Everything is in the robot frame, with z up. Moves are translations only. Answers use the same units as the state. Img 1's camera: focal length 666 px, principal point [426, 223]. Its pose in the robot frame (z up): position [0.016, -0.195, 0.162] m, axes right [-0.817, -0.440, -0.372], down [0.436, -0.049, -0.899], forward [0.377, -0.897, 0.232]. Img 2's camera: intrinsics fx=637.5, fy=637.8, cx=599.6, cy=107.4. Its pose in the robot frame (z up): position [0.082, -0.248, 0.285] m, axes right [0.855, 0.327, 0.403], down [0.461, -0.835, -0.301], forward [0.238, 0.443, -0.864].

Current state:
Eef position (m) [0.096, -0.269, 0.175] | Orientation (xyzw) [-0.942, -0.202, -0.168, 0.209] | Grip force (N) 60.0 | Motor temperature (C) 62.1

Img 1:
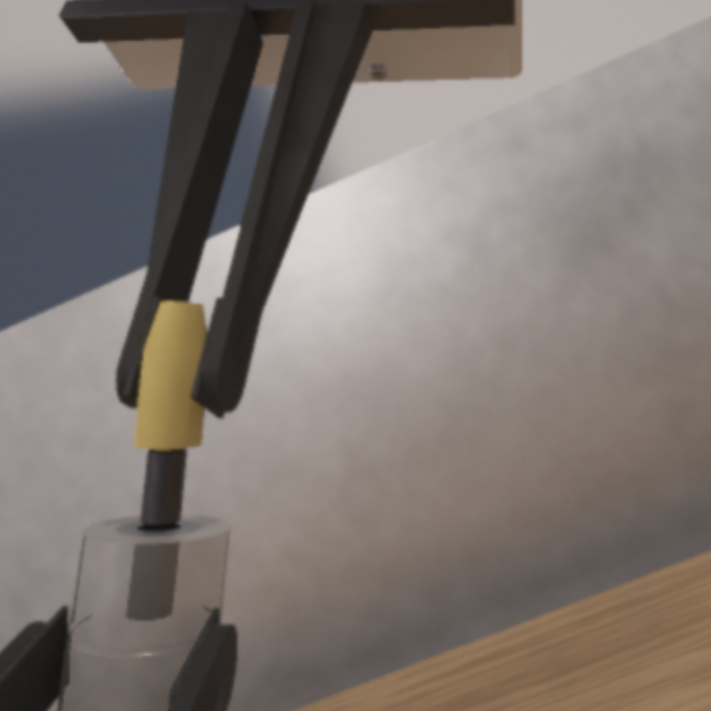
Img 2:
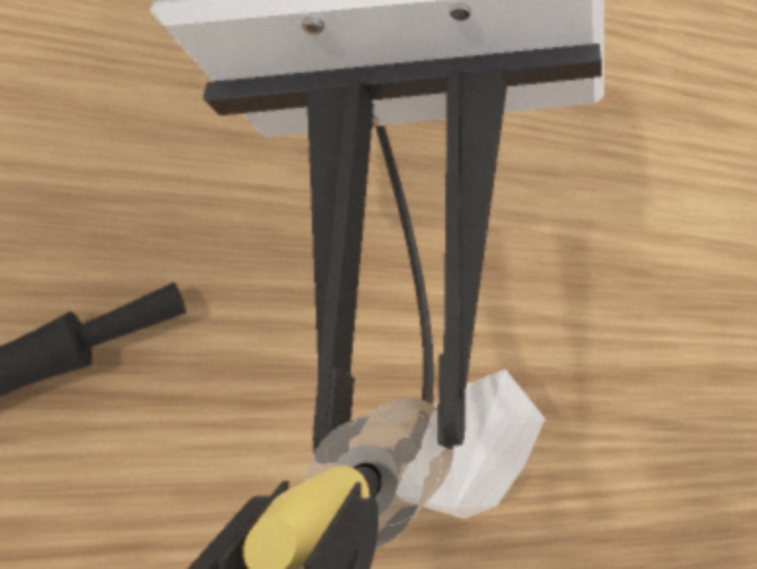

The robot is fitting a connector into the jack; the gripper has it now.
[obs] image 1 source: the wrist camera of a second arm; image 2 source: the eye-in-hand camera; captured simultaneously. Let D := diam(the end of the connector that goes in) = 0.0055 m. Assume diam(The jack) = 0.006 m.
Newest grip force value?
60.0 N
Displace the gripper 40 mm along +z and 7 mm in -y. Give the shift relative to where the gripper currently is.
[0.000, -0.007, 0.040]
